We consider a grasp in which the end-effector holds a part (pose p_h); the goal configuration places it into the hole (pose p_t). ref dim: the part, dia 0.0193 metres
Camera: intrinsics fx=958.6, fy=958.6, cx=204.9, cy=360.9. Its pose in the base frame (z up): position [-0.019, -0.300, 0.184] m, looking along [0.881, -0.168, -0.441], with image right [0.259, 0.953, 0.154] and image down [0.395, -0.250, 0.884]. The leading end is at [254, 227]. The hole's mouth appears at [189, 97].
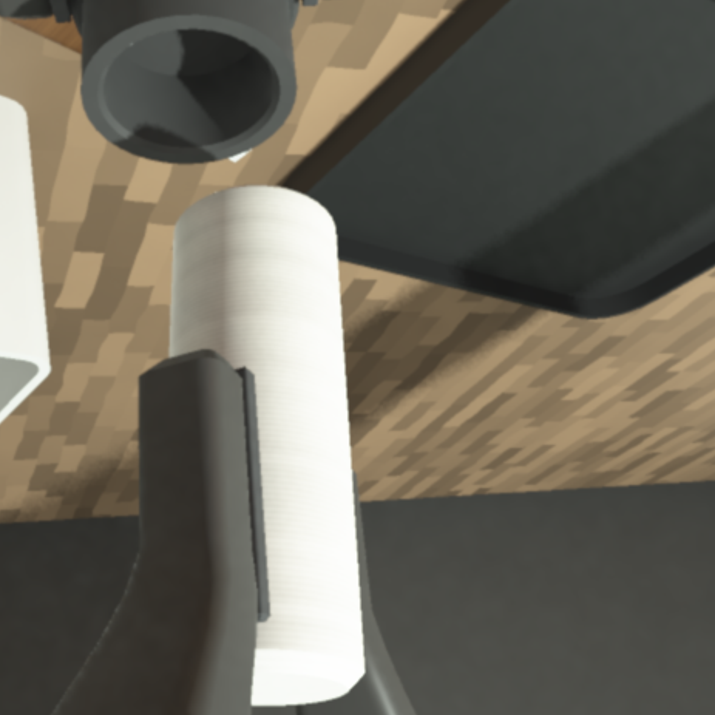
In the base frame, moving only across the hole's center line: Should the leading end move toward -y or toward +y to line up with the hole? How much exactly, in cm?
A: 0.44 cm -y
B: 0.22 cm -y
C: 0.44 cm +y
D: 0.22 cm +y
A
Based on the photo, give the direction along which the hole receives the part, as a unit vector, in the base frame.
[0.02, 0.11, -0.99]
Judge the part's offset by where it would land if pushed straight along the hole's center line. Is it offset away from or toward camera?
Away
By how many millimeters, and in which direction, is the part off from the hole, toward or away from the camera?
10.3 mm away from the camera
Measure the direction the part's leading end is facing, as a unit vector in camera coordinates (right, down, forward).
[0.01, -0.87, 0.49]
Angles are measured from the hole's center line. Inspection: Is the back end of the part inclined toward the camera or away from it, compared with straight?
The back end is inclined 3° toward the camera.
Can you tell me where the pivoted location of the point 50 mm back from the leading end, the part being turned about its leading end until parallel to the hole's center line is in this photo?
[284, 656]
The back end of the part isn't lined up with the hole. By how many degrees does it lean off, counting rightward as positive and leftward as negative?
-3°
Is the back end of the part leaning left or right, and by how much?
Left, 3°
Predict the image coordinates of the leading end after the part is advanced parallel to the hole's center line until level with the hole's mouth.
[248, 149]
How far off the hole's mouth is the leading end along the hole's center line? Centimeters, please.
1.17 cm
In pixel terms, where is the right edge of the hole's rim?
[274, 91]
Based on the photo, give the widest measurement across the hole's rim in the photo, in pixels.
171 px
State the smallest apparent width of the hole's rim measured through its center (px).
117 px
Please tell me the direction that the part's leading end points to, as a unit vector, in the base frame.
[0.09, 0.15, -0.98]
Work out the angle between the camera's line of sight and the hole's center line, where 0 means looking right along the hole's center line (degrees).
49°
